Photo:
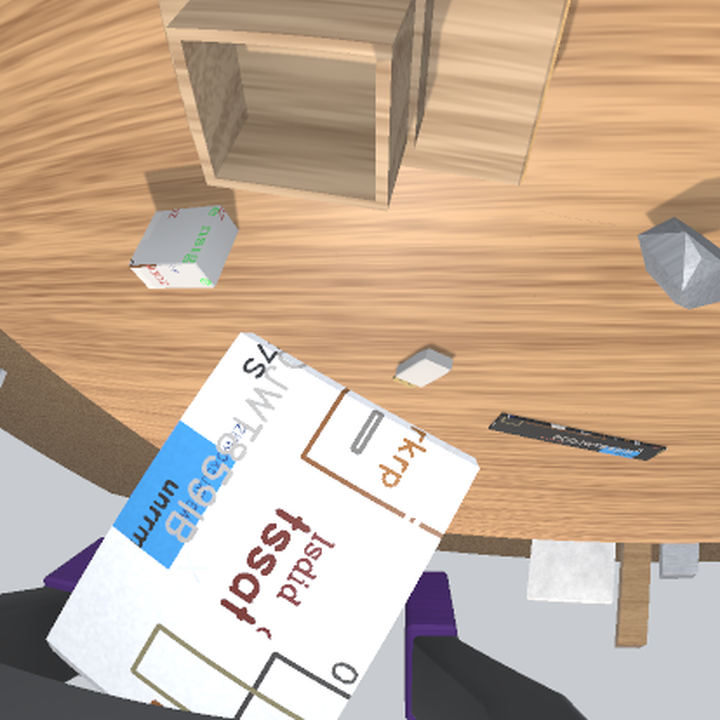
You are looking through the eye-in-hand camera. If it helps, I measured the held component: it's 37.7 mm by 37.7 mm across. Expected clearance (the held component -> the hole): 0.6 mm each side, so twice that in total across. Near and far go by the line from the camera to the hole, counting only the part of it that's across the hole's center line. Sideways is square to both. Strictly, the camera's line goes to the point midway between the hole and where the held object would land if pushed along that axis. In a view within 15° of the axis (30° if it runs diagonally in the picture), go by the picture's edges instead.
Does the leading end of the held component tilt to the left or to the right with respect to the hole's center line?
right
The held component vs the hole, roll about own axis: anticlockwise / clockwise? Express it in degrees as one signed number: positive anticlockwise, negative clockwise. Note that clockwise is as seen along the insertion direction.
-1
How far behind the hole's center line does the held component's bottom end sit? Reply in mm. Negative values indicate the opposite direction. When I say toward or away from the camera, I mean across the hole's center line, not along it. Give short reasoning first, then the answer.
Leading end at [366, 427], hole at [283, 124]
Gap along the axis ≈ 55.2 mm
Pushed straight in, it lands at [422, 180]
Its miss has a component of 6.8 px away from the viewer
Scale that way ≈ 3.39 px/mm
Offset = 6.8 / 3.39 = 2.0 mm
=> 2.0
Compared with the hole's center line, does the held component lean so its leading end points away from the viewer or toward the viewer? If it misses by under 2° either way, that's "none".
toward
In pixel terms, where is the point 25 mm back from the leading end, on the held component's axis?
[286, 560]
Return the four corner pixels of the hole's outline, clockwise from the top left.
[180, 40], [376, 56], [375, 201], [215, 178]
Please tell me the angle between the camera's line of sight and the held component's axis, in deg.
79°
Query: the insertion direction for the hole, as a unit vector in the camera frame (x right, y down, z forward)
[0.13, -0.83, 0.55]
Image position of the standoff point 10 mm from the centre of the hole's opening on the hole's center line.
[266, 158]
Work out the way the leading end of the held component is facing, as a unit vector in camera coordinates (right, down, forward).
[0.46, -0.77, 0.43]
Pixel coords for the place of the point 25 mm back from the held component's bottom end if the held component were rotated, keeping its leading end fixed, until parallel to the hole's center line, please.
[336, 579]
